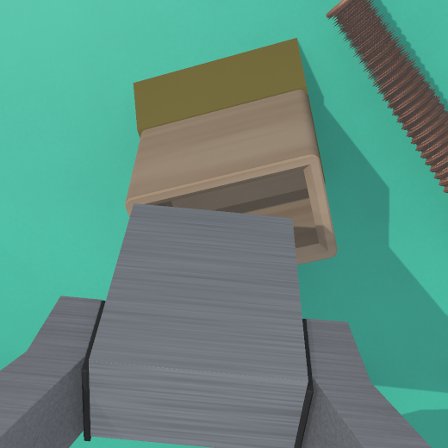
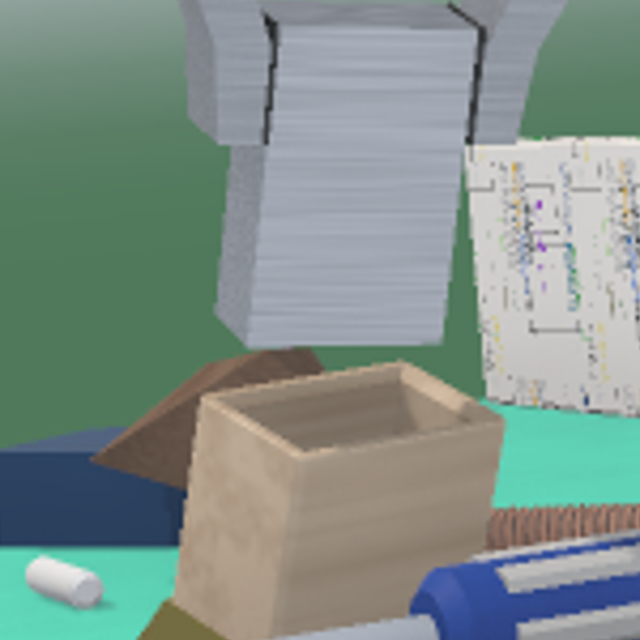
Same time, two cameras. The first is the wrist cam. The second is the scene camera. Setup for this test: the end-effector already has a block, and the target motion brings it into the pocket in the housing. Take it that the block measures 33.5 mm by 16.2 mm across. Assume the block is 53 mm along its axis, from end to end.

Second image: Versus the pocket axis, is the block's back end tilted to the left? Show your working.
Leading end at (328, 329)
50 mm back along its center line: (360, 30)
If it were straight, that would be at (372, 35)
The difference has a component of 13.3 px to the left
At about 6.34 px/mm, that's 13.3 / 6.34 = 2.1 mm
Its back end leans asin(2.1 / 50) = 2° that way, so its leading end points to the right
Final answer: yes

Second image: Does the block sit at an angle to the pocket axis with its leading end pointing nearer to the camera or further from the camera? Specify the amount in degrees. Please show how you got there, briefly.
If it were straight, the block would be seen about 70° from end-on
It's seen about 72° from end-on
Its back end leans 72 - 70 = 2° further from the camera, so its leading end points nearer to the camera
Final answer: nearer, 2 deg

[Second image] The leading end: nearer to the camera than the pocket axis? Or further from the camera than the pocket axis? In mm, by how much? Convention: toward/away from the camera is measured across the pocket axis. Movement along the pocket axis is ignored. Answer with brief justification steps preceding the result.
The second image: leading end at (328, 329), pocket at (355, 407)
The first image: leading end at (209, 244), pocket at (233, 229)
Let g be the gap along the axis, d the offset away from the second image's camera, and s the offset to the right in the second image
s ≈ -6.3 mm
In the second image it looks 11.8 mm out along the axis: 0.93 g + 0.37 d = 11.8
In the first image it looks 3.1 mm out along the axis: 0.53 g - 0.75 d + 0.4 s = 3.1
Solving: g = 12.2 mm, d = 1.1 mm
Final answer: further, 1.1 mm

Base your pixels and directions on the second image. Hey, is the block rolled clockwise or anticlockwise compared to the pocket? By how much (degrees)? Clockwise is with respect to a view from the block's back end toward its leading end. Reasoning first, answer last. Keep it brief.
Across its leading end, its midline runs from (231, 330) to (423, 327)
Matched to the pocket, that would run from (248, 342) to (405, 316)
So it's rolled about 20° clockwise
Final answer: clockwise, 20 deg
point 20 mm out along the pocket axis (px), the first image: (232, 279)
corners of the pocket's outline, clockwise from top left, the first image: (143, 211), (304, 173), (319, 247), (170, 279)
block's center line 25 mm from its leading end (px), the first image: (203, 310)
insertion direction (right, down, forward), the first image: [0.04, -0.64, 0.77]
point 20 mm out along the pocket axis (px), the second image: (373, 293)
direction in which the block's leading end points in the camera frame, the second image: [-0.12, 0.93, 0.36]
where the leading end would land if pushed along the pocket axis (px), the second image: (317, 398)
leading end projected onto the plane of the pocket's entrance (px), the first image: (211, 214)

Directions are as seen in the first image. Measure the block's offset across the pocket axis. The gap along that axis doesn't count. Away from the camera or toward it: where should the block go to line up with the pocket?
Away from it
